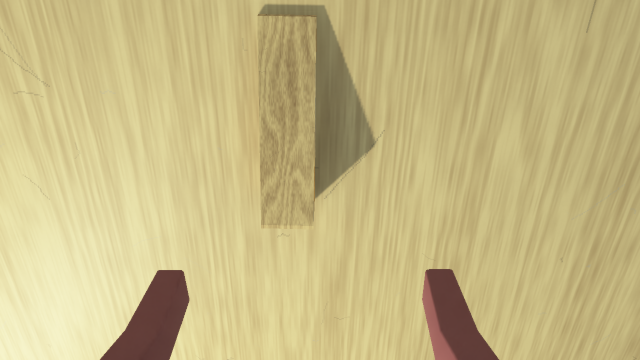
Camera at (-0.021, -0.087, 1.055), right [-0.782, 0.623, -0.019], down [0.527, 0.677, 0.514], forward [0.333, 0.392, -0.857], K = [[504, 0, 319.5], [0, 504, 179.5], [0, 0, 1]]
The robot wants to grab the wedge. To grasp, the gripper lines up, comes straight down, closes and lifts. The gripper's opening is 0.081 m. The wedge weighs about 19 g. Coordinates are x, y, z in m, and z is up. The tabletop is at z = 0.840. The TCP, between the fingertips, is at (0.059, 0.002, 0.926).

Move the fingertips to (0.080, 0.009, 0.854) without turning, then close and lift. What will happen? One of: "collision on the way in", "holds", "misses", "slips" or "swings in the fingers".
holds

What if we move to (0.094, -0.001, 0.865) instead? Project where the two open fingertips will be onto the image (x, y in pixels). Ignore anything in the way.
(163, 226) and (336, 225)

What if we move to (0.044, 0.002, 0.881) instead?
(240, 194) and (438, 192)

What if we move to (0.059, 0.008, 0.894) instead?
(217, 240) and (419, 239)

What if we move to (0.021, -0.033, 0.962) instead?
(155, 228) and (509, 226)
